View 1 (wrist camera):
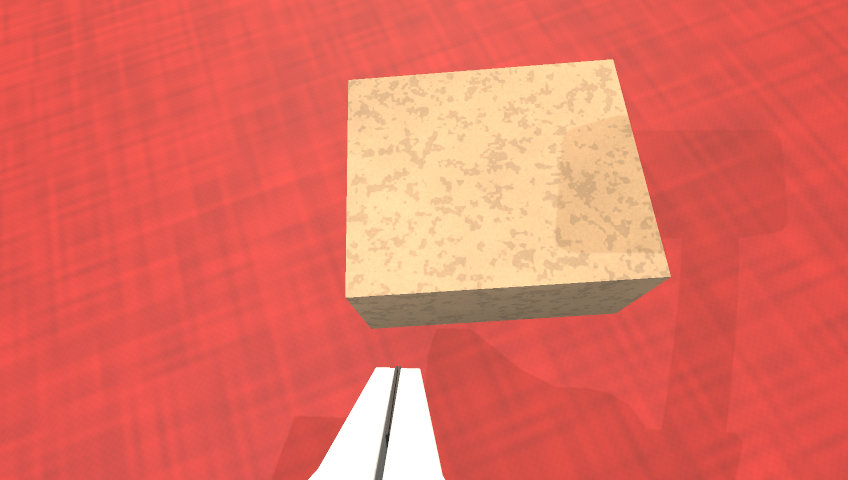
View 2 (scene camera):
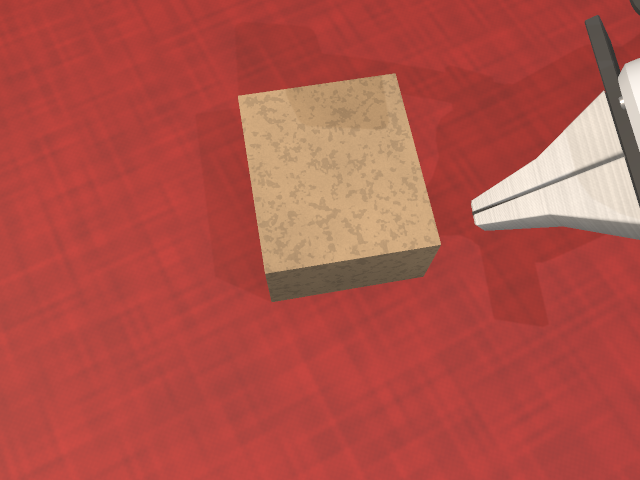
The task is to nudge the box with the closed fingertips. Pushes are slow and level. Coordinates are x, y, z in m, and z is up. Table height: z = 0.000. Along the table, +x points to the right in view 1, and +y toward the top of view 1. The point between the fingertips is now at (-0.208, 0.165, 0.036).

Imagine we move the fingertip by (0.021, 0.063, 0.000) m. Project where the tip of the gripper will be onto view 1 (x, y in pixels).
(467, 177)

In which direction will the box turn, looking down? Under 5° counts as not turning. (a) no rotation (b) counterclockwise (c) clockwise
c
